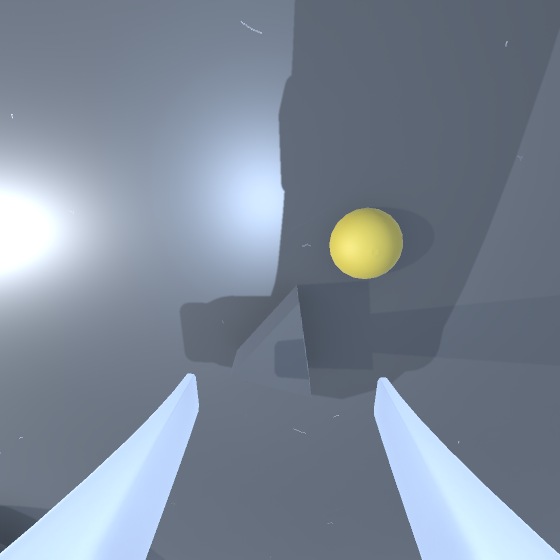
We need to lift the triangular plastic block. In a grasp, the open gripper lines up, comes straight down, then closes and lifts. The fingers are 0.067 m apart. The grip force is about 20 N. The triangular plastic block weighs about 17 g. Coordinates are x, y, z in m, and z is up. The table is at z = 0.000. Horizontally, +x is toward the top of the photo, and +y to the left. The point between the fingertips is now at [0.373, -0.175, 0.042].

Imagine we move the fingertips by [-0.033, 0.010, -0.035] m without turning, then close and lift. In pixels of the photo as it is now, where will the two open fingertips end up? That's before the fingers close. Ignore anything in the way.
[203, 394] and [329, 397]

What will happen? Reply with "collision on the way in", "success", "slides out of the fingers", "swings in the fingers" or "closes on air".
closes on air
